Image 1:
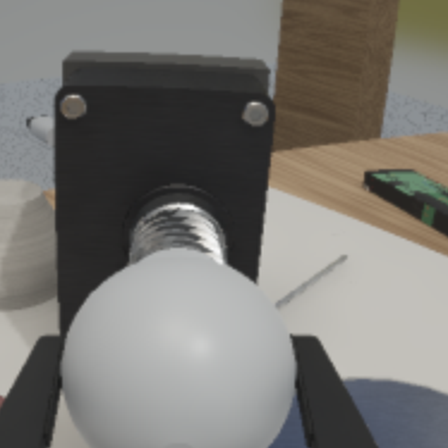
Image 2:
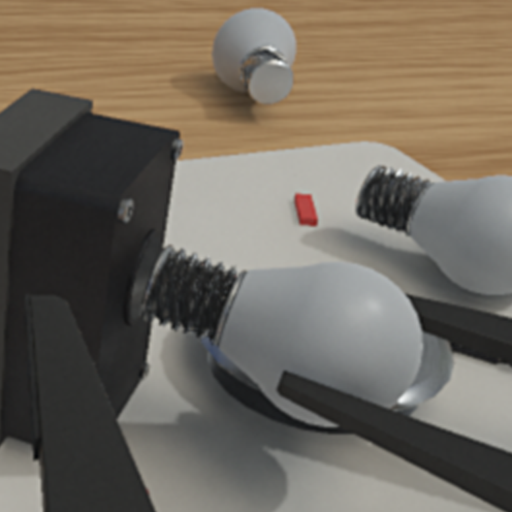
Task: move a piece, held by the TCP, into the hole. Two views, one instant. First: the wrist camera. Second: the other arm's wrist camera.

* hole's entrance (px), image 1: (178, 238)
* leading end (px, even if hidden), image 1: (178, 242)
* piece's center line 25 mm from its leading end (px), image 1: (178, 291)
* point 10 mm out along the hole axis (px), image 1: (178, 252)
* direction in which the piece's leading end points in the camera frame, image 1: [0.00, -0.62, 0.78]
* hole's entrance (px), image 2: (145, 278)
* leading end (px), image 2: (154, 281)
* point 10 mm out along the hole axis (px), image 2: (176, 286)
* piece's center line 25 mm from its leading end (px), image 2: (231, 308)
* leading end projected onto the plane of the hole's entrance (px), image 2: (145, 278)
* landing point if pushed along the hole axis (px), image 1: (178, 238)
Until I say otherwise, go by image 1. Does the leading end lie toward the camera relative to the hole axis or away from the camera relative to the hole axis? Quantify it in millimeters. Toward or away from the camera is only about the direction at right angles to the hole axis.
0.0 mm
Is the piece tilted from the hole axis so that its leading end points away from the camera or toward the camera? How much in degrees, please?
5.6° toward
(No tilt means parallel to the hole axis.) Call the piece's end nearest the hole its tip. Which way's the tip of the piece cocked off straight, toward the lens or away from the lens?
Toward
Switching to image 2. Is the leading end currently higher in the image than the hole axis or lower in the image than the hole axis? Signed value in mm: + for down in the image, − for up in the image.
0.0
